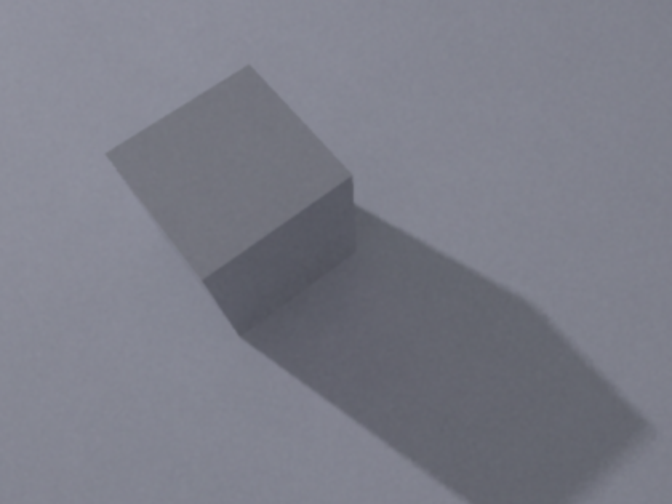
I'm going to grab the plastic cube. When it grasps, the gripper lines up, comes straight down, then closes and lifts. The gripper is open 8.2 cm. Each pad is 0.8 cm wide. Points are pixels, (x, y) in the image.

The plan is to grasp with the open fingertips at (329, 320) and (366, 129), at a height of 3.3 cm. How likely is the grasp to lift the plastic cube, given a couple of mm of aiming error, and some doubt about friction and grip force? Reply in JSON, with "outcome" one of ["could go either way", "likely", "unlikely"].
{"outcome": "unlikely"}
